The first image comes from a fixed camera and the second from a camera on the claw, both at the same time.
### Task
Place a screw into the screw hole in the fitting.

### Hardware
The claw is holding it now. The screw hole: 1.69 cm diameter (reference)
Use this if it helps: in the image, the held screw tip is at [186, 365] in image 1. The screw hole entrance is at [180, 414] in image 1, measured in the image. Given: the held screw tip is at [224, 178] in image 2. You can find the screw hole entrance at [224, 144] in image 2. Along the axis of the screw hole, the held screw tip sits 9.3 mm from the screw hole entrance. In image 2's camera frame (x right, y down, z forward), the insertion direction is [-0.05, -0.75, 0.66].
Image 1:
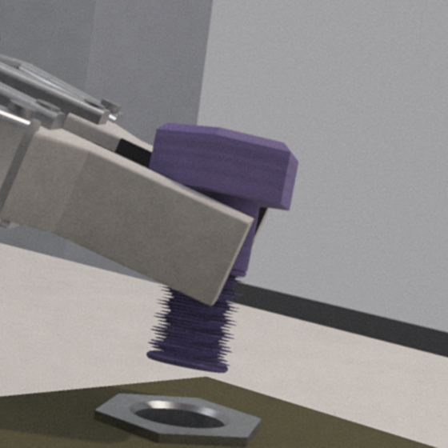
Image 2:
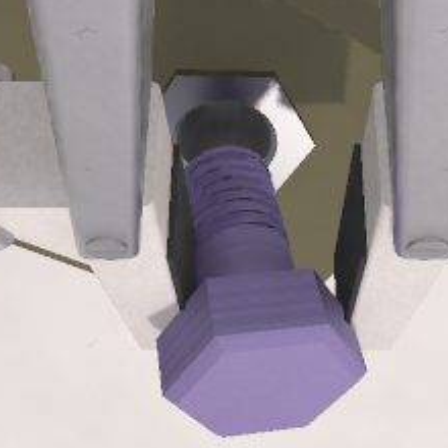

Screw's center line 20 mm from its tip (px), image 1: [207, 258]
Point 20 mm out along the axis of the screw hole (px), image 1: [194, 307]
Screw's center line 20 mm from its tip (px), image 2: [243, 267]
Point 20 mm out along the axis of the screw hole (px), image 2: [226, 222]
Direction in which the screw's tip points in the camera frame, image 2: [-0.17, -0.77, 0.62]
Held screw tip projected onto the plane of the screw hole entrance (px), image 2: [224, 144]
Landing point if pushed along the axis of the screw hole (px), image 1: [180, 414]
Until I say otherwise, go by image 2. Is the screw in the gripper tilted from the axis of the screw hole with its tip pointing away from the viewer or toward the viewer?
Toward
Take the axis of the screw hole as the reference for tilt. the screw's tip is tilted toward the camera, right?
yes
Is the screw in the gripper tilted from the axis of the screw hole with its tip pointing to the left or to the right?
Left
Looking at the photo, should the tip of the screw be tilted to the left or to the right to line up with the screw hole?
To the right.
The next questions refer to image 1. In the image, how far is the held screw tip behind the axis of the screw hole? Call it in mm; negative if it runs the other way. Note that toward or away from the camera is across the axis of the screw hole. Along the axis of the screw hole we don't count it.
-0.1
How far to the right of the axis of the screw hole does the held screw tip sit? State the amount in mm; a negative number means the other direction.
0.0
